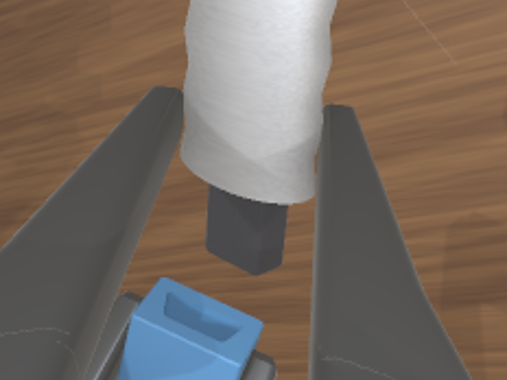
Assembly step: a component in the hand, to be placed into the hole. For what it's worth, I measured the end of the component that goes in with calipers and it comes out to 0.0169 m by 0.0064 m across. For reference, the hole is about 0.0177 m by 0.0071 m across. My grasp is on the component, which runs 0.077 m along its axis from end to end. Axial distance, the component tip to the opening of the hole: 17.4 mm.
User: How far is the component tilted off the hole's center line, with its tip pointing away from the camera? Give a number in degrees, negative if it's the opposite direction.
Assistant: -1
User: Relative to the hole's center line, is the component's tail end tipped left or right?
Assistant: Left
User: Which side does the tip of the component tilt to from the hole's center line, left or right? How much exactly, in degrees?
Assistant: Right, 10°
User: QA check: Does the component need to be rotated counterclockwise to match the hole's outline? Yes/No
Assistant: Yes
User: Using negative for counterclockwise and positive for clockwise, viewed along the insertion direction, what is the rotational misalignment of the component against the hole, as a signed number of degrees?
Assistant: +16°
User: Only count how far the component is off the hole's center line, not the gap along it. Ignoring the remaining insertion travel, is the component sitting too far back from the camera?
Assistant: Yes.
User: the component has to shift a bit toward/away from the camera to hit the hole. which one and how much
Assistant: toward, 1 mm
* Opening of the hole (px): (199, 318)
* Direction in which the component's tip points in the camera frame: [-0.10, 0.91, 0.40]
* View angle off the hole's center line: 46°
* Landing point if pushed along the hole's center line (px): (220, 320)
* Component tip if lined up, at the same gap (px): (218, 253)
